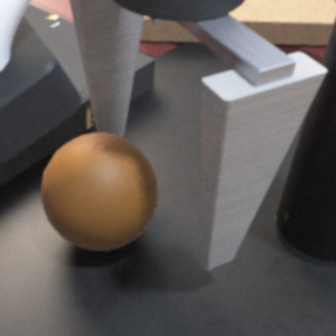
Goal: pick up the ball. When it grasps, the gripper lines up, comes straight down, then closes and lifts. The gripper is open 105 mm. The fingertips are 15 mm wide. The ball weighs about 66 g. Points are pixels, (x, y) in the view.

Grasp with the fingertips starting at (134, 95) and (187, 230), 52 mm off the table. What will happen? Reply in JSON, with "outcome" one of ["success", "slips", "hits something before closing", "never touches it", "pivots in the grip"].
{"outcome": "never touches it"}
